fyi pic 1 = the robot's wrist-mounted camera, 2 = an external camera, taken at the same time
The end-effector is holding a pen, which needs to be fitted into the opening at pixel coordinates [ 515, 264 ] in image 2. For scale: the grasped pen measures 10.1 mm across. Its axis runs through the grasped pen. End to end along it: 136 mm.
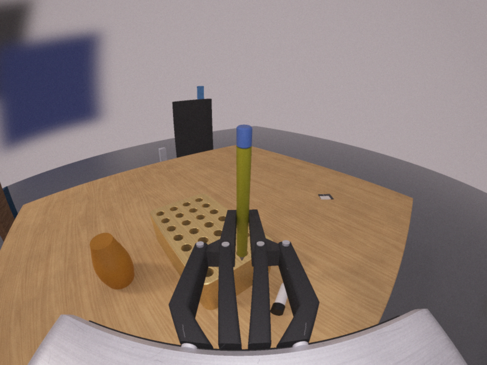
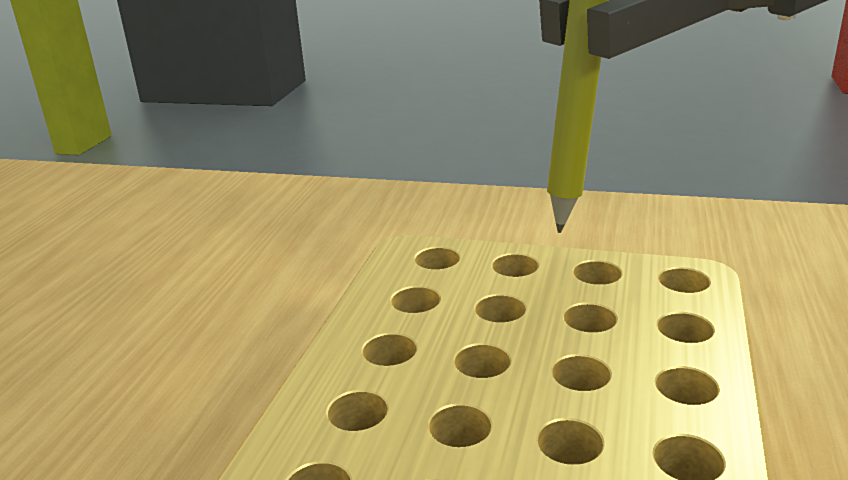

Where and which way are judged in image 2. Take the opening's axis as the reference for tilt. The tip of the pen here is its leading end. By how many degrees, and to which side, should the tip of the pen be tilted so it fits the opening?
5.4° to the right

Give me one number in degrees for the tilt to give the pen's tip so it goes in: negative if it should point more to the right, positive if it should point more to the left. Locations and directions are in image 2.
-5.4°

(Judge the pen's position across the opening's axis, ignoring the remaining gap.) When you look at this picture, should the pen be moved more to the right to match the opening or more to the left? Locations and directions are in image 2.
left

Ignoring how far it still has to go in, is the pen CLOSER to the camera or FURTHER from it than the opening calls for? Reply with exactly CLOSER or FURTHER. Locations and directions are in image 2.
FURTHER

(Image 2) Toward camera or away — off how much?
10.8 mm away from the camera.

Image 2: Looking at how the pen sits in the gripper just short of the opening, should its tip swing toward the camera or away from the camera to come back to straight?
Its tip should swing 6.0° away from the camera.

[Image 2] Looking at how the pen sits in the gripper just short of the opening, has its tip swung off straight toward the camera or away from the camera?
Its tip has swung 6.0° toward the camera.
